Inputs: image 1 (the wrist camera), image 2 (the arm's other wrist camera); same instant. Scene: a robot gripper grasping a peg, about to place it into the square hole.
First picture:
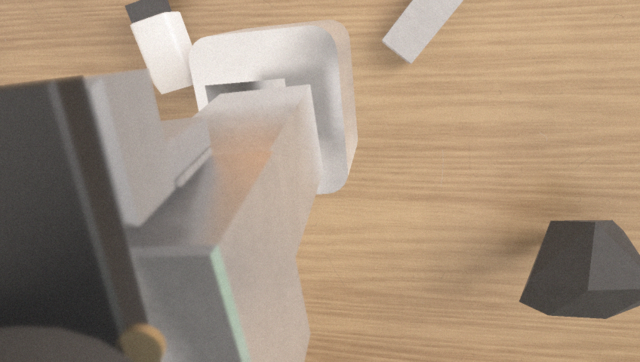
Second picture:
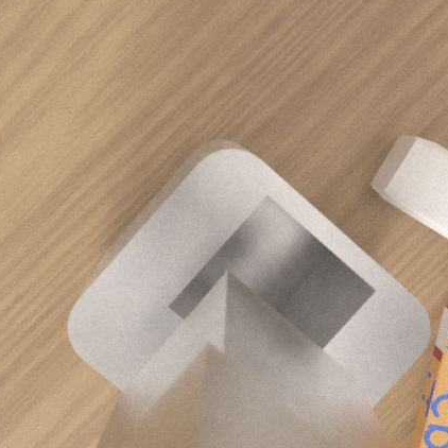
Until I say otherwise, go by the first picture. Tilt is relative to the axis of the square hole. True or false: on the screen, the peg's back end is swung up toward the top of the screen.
False

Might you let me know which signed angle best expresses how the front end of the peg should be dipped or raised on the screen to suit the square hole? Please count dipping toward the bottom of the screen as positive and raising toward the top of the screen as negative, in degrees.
+5°

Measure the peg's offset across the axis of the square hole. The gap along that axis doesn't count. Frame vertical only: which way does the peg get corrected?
Toward the bottom

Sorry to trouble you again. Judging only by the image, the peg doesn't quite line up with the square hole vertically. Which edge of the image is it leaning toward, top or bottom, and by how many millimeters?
Top, 2.2 mm

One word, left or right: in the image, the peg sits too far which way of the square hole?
right
